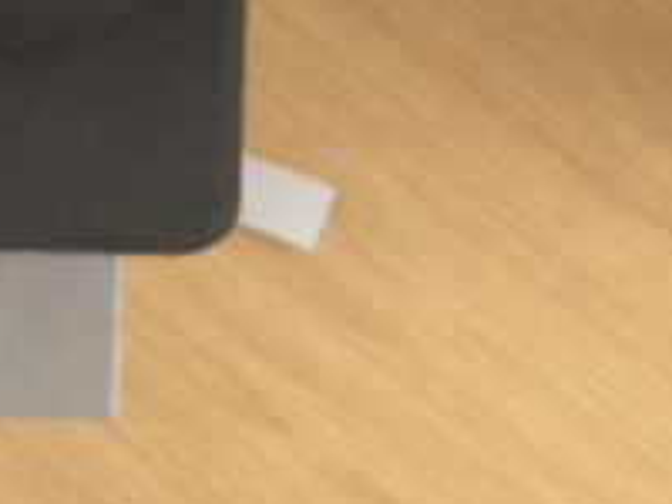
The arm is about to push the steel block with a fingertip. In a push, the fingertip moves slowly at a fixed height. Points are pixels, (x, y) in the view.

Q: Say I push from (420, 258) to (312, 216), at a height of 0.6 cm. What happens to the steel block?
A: It slides along with almost no turn.
